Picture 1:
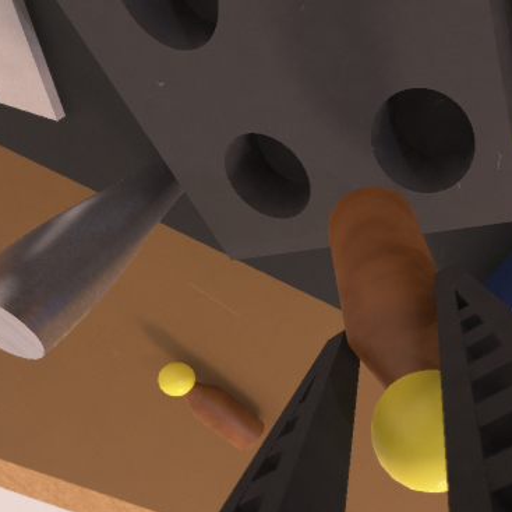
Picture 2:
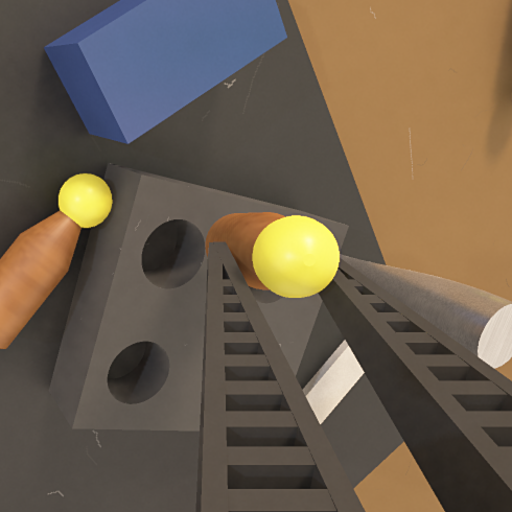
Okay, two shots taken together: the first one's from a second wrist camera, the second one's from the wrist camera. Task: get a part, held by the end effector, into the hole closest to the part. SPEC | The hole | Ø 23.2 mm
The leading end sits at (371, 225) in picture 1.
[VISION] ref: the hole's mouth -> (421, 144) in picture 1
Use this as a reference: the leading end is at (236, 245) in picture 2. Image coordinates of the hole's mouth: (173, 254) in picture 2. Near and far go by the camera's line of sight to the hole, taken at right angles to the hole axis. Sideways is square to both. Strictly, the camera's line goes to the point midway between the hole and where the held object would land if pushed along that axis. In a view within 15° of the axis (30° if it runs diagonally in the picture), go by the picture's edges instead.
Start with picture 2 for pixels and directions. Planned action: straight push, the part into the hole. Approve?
Not yet. Tilt the part's tail end 26 degrees away from the camera, pivoting on its leading end. Shift the part 11.4 mm down in the image and 8.7 mm towards the camera. Then guide it straight in.
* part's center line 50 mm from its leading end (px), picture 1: (425, 412)
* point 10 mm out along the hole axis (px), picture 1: (410, 167)
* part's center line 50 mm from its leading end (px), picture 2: (290, 256)
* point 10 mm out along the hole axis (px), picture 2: (190, 263)
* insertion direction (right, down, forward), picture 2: [-0.38, -0.29, 0.88]
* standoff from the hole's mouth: 14.7 mm
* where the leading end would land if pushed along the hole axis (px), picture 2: (210, 233)
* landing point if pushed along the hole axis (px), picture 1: (389, 190)
